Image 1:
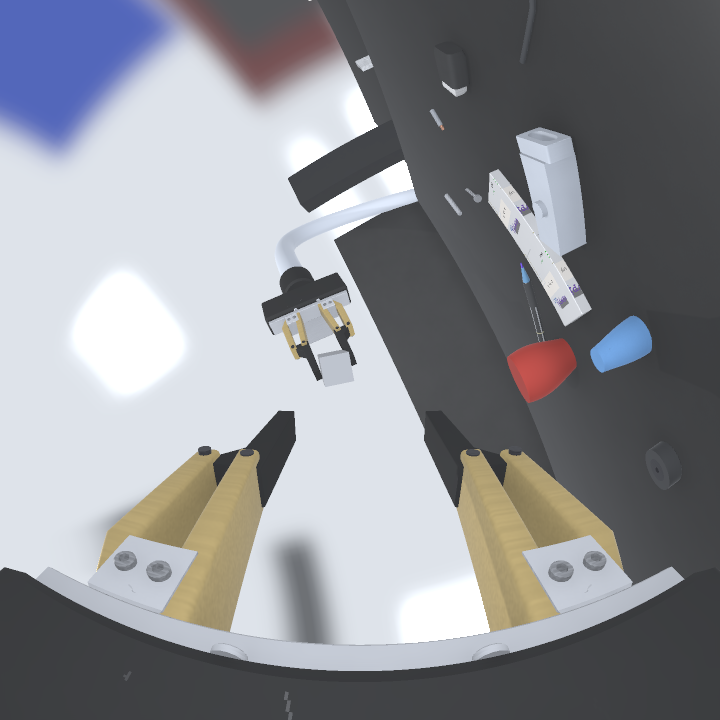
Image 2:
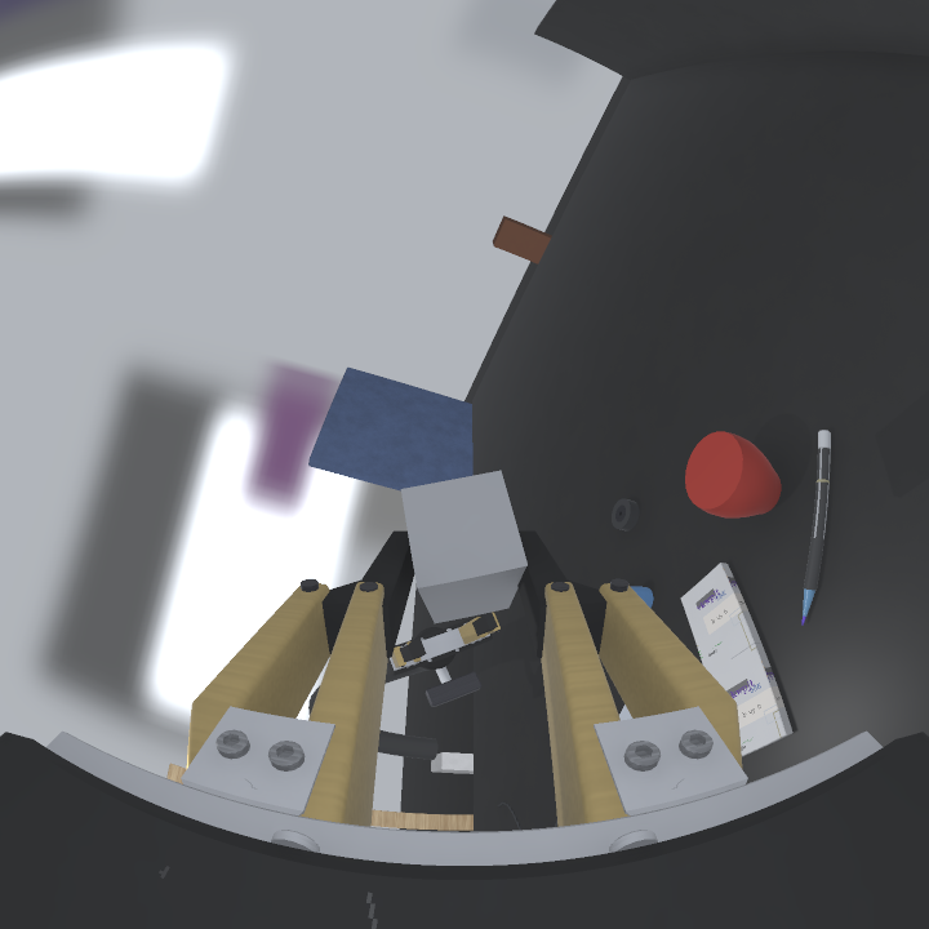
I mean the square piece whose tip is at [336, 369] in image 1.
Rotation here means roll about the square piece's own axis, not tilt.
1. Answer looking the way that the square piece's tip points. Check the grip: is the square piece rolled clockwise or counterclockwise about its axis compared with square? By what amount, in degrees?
counterclockwise, 12°

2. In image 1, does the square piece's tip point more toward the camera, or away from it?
toward

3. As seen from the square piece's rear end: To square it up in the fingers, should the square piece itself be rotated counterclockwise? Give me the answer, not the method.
no

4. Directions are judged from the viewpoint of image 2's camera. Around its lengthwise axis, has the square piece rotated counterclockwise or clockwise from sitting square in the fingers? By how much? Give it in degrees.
counterclockwise, 12°
